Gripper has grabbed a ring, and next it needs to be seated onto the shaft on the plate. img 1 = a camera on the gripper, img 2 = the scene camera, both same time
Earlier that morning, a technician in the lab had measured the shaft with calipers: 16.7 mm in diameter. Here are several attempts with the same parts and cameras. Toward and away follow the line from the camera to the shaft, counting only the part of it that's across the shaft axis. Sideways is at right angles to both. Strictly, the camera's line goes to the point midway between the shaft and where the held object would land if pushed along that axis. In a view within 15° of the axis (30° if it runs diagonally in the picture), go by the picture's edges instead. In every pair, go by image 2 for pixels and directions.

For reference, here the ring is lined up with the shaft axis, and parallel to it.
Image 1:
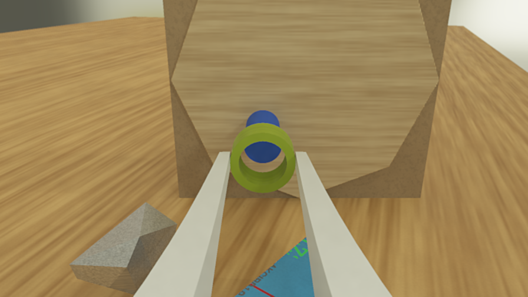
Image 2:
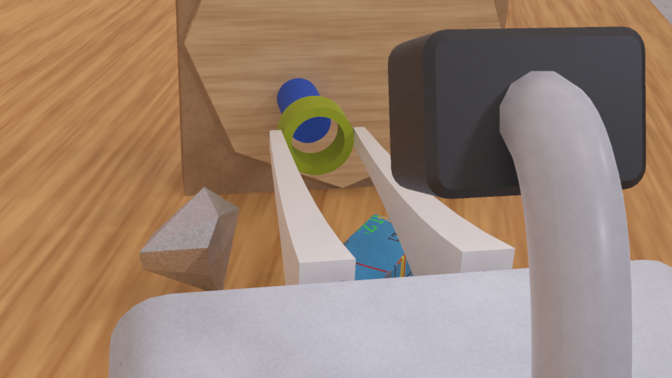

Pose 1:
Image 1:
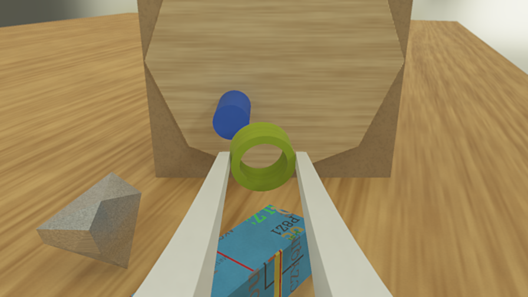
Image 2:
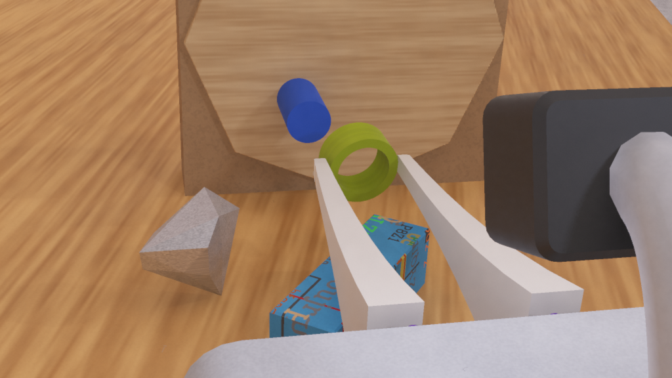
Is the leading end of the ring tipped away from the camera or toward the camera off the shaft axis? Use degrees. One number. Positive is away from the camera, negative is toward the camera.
-10
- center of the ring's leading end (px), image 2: [352, 153]
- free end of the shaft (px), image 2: [309, 122]
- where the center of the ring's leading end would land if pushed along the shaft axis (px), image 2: [343, 136]

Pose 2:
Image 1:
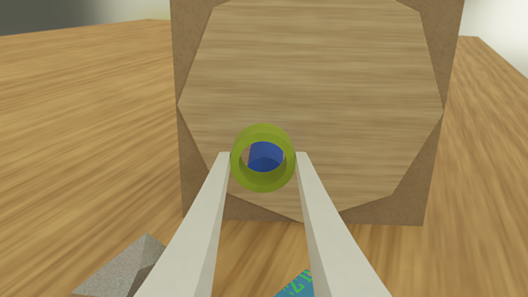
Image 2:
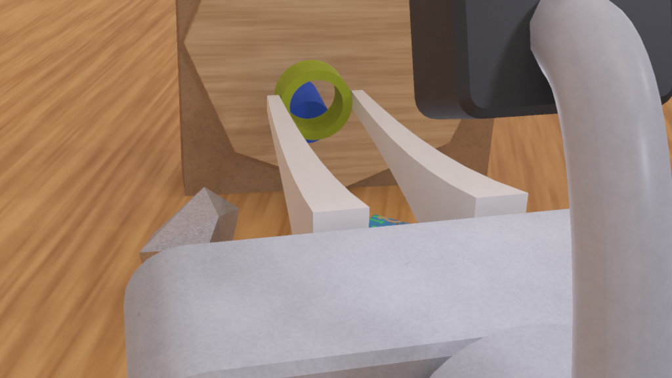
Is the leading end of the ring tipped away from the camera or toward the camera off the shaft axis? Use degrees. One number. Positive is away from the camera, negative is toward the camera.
-1
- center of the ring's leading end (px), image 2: [309, 94]
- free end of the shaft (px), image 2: [309, 122]
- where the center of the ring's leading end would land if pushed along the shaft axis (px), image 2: [307, 90]

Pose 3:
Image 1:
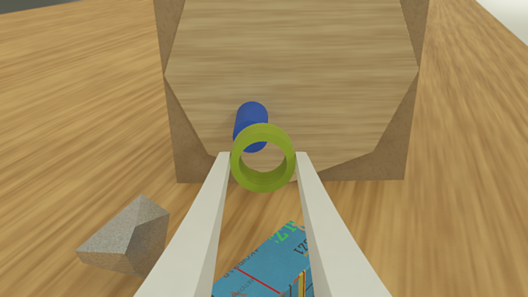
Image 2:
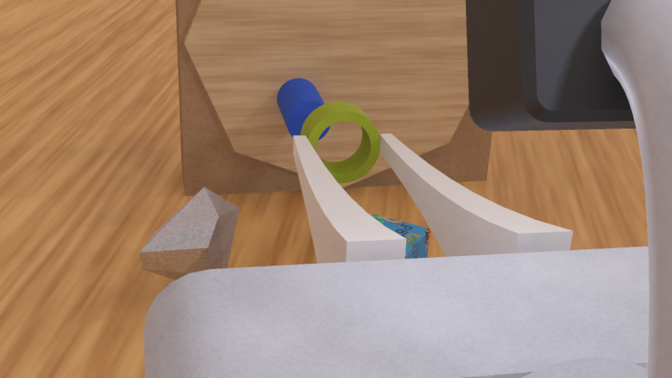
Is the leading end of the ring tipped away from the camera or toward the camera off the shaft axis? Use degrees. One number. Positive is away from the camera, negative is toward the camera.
3
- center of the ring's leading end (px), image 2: [336, 136]
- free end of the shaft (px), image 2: [309, 122]
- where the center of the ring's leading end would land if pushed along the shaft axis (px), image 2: [325, 116]
